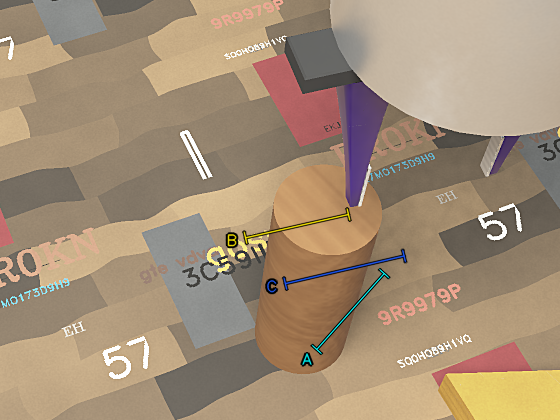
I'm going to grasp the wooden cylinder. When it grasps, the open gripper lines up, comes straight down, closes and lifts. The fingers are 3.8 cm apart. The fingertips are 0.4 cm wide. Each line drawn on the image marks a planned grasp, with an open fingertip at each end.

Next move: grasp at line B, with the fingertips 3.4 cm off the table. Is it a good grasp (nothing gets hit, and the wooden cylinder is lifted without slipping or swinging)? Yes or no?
No
